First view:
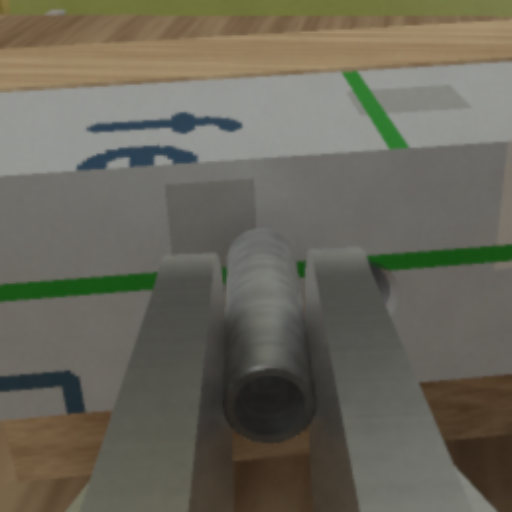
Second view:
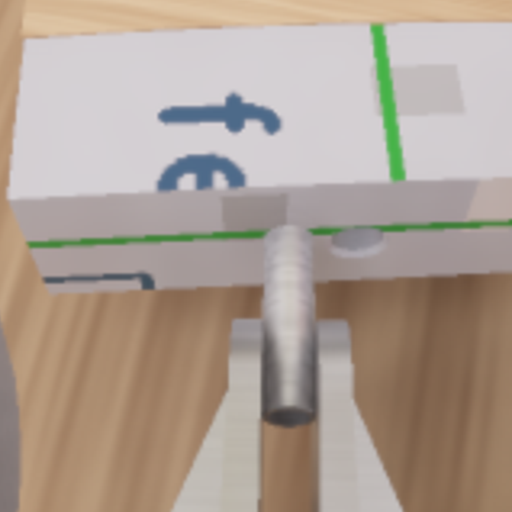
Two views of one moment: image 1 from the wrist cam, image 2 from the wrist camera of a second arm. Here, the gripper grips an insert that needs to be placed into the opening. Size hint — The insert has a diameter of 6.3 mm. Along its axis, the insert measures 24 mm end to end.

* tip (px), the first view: (261, 260)
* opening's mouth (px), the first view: (356, 297)
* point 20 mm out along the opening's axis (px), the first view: (404, 425)
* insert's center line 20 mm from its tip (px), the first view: (268, 372)
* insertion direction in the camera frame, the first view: [-0.11, -0.49, 0.87]
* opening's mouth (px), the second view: (357, 242)
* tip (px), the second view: (289, 239)
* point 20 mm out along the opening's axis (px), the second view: (372, 382)
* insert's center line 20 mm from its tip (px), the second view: (288, 383)
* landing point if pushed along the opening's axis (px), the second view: (288, 222)
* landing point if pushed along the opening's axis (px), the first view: (258, 247)
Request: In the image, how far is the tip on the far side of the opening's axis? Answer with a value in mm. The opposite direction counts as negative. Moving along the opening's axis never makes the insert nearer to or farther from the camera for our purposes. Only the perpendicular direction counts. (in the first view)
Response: -8.5
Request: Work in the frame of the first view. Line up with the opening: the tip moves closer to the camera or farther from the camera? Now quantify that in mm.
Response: farther, 8.5 mm
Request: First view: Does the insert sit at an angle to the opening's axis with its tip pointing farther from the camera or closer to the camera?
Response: farther
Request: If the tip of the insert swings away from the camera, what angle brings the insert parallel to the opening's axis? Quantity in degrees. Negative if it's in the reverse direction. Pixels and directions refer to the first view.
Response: -6
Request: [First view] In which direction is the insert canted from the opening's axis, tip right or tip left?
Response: right
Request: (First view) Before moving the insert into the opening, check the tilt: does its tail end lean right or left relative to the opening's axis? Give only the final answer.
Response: left
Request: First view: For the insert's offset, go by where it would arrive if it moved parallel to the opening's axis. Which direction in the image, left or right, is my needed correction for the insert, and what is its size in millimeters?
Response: Right, 7.7 mm
